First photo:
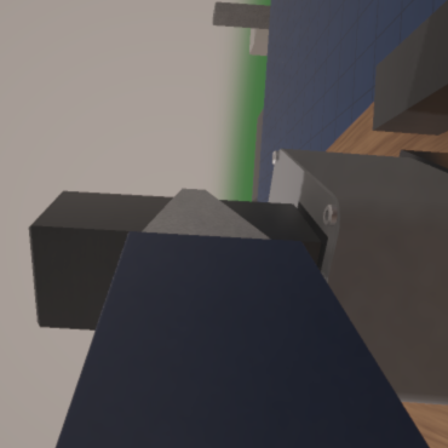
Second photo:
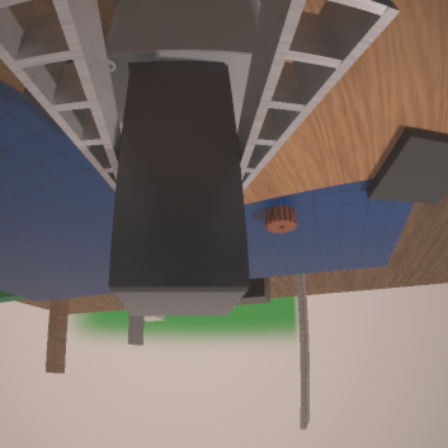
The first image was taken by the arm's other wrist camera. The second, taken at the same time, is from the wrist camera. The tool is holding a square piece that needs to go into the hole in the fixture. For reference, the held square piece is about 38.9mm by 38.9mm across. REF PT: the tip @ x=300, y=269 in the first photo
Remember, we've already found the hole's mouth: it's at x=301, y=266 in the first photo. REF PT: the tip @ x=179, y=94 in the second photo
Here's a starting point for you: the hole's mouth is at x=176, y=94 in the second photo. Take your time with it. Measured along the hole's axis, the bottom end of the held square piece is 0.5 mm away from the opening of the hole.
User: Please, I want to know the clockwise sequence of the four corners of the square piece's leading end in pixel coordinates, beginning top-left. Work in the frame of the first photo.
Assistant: x=296, y=207, x=323, y=244, x=304, y=338, x=282, y=287
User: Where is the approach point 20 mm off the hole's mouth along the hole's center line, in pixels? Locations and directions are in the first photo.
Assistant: x=248, y=262
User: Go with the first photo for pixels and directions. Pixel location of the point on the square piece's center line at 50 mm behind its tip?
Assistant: x=168, y=261
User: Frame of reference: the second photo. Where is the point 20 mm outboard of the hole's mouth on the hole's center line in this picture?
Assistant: x=175, y=125
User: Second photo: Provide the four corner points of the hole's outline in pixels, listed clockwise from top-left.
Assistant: x=127, y=62, x=224, y=62, x=217, y=123, x=137, y=123
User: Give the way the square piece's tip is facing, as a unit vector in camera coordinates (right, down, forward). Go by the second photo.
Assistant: [0.00, -0.97, 0.22]
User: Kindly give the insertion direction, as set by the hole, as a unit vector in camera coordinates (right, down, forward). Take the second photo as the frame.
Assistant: [0.02, -0.97, 0.22]
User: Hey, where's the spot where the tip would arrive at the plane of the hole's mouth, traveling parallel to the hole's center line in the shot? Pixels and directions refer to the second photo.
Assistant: x=179, y=93
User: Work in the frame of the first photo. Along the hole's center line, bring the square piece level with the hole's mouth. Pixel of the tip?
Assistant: x=301, y=269
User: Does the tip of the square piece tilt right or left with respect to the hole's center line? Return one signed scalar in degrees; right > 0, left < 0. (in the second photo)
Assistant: -1
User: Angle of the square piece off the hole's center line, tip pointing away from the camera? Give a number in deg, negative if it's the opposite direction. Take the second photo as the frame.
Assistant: 0
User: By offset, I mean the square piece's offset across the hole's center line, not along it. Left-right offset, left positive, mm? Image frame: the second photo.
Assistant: -1.1 mm
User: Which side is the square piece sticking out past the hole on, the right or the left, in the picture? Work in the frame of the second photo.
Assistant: right
